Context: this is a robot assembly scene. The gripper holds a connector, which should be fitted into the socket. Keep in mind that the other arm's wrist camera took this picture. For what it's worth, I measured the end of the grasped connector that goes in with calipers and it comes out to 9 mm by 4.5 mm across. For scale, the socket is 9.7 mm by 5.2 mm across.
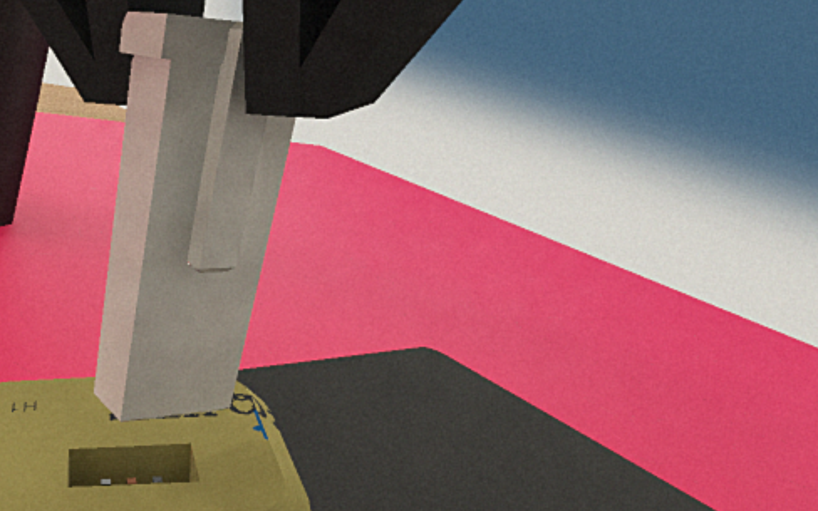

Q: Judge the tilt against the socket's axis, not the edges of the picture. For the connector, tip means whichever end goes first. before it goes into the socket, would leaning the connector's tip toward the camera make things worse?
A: yes

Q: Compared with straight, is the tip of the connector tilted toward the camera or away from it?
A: The tip is tilted 3° toward the camera.

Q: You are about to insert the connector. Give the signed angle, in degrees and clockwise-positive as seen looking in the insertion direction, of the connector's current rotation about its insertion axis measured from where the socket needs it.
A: -23°

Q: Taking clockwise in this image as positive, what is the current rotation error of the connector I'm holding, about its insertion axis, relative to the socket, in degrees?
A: -23°

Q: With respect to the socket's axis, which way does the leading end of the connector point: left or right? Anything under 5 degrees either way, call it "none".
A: Left

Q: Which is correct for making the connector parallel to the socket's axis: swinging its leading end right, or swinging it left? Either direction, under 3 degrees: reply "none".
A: Right

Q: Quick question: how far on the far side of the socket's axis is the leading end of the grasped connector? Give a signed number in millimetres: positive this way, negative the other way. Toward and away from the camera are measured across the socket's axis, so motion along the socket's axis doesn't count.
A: 1.0

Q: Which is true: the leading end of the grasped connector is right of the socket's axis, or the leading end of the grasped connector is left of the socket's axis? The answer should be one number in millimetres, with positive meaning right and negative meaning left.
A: 2.2

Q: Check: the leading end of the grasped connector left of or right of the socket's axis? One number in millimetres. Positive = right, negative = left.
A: 2.2

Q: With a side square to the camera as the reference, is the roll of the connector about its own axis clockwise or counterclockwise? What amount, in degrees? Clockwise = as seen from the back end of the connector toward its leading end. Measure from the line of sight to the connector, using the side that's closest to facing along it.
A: Counterclockwise, 33 degrees

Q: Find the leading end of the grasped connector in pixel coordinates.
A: (161, 404)

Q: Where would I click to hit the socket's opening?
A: (131, 464)

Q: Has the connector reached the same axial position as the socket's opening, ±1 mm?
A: No

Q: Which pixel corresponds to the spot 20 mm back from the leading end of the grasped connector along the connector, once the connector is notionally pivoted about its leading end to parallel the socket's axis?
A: (164, 103)

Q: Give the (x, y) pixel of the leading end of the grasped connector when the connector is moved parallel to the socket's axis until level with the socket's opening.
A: (160, 457)

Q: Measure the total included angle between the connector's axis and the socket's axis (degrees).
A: 9 degrees
